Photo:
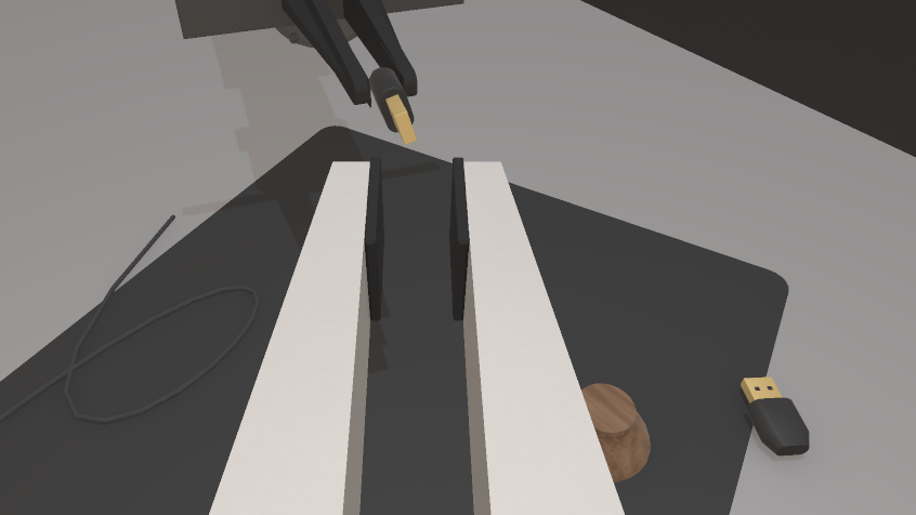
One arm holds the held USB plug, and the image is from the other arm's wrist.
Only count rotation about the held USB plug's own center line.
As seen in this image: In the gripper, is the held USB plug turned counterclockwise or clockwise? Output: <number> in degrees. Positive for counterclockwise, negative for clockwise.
17

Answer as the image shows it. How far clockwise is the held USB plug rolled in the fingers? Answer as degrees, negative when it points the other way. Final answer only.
-17

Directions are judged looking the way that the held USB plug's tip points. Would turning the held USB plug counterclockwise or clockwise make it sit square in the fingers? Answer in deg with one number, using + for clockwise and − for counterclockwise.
-17

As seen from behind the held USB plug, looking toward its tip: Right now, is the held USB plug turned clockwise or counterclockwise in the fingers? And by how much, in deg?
17° clockwise
